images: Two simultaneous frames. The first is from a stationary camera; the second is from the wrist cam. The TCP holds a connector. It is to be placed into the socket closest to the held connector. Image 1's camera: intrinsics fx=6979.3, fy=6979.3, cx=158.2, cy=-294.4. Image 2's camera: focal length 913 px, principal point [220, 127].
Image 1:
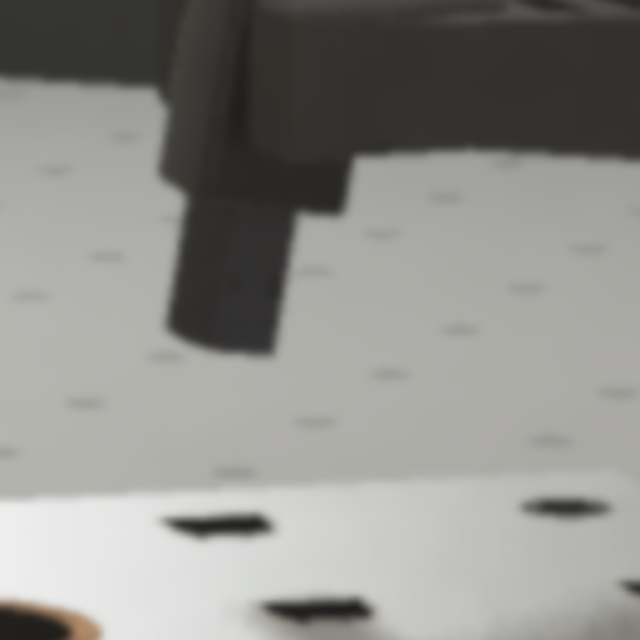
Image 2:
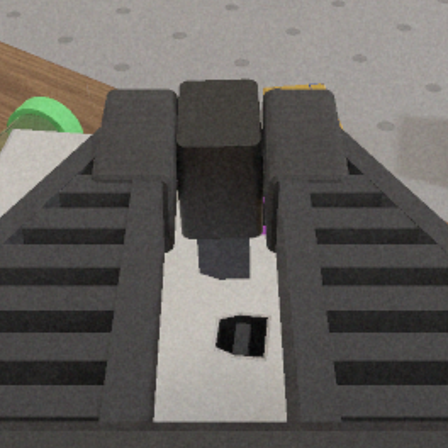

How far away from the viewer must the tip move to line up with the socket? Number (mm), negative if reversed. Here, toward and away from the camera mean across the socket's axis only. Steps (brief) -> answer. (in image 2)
Image 2: tip at [224, 258], socket at [241, 335]
Image 1: tip at [225, 345], socket at [221, 526]
Let g be the gap along the axis, d the offset away from image 2's camera, and s the offset to the right in image 2
s ≈ -2.7 mm
In image 2 it looks 10.9 mm out along the axis: 0.67 g + 0.74 d + 0.01 s = 10.9
In image 1 it looks 14.4 mm out along the axis: 0.97 g - 0.08 d + 0.21 s = 14.4
Solving: g = 15.5 mm, d = 0.7 mm
Answer: -0.7

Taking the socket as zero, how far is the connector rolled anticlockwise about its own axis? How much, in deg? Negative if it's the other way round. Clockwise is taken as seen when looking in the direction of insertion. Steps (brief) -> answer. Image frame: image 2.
Across its tip, its midline runs from [199, 258] to [249, 257]
Matched to the socket, that would run from [199, 256] to [249, 260]
So it's rolled about 7° anticlockwise
Answer: 7

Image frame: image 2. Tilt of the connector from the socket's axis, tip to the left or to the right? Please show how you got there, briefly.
Tip at [224, 258]
20 mm back along its center line: [220, 164]
If it were straight, that would be at [225, 148]
The difference has a component of 4.0 px to the left
At about 7.54 px/mm, that's 4.0 / 7.54 = 0.5 mm
Its rear end leans asin(0.5 / 20) = 1° that way, so its tip points to the right
Answer: Right

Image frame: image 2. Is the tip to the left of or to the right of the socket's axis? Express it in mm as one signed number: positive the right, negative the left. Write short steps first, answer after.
Tip at [224, 258], socket at [241, 335]
Gap along the axis ≈ 15.4 mm
Pushed straight in, it lands at [224, 331]
Its miss has a component of 17.3 px to the left
Scale that way ≈ 6.42 px/mm
Offset = 17.3 / 6.42 = 2.7 mm
Answer: -2.7

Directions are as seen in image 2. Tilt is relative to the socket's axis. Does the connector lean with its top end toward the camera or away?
toward

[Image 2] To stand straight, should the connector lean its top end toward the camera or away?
away
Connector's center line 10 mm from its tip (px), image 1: [245, 223]
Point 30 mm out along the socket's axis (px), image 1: [224, 159]
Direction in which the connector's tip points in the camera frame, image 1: [-0.16, 0.98, 0.08]
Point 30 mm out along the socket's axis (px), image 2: [244, 184]
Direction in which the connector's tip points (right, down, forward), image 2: [0.03, 0.72, 0.69]
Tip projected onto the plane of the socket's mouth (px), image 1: [224, 534]

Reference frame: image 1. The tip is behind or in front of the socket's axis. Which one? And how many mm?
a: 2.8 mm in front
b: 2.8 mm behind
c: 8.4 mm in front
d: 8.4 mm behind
a

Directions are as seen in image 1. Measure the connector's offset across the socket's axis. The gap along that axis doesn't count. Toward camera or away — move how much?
2.8 mm away from the camera.

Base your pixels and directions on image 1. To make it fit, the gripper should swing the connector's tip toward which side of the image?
Right
